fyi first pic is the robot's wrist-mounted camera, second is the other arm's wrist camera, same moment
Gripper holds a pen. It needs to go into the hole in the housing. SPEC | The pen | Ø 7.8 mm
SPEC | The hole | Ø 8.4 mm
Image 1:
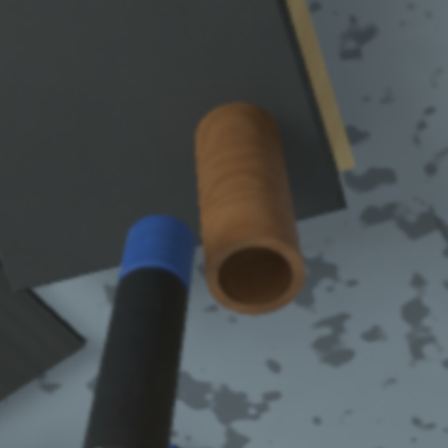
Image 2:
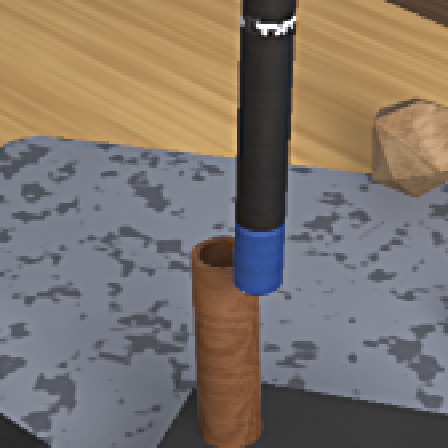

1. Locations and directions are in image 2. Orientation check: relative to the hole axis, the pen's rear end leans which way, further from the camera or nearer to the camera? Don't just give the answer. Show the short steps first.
If it were straight, the pen would be seen about 58° from end-on
It's seen about 53° from end-on
Its rear end leans 58 - 53 = 5° nearer to the camera, so its leading end points further from the camera
=> nearer

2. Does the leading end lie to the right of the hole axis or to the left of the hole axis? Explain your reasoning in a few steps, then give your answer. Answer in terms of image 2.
Leading end at [257, 285], hole at [224, 253]
Gap along the axis ≈ 0.5 mm
Pushed straight in, it lands at [257, 287]
Its miss has a component of 32.6 px to the right
Scale that way ≈ 6.22 px/mm
Offset = 32.6 / 6.22 = 5.2 mm
=> right

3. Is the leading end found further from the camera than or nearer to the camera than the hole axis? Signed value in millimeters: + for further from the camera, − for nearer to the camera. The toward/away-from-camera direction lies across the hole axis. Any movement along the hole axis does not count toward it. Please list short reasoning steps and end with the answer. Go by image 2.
Image 2: leading end at [257, 285], hole at [224, 253]
Image 1: leading end at [161, 239], hole at [254, 276]
Let g be the gap along the axis, d the offset away from image 2's camera, and s the offset to the right in image 2
s ≈ 5.2 mm
In image 2 it looks -5.2 mm out along the axis: 0.85 g + 0.52 d - 0.01 s = -5.2
In image 1 it looks -9.7 mm across the axis (right is positive): 0.48 d - 0.88 s = -9.7
Solving: g = 0.5 mm, d = -10.7 mm
=> -10.7

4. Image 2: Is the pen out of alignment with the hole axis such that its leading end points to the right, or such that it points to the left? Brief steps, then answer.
Leading end at [257, 285]
30 mm back along its center line: [264, 124]
If it were straight, that would be at [253, 115]
The difference has a component of 10.0 px to the right
At about 6.77 px/mm, that's 10.0 / 6.77 = 1.5 mm
Its rear end leans asin(1.5 / 30) = 3° that way, so its leading end points to the left
=> left
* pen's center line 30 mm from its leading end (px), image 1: [137, 380]
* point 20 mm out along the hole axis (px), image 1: [268, 376]
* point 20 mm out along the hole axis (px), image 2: [220, 145]
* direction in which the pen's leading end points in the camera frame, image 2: [0.05, 0.75, 0.66]
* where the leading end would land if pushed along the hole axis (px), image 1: [161, 238]
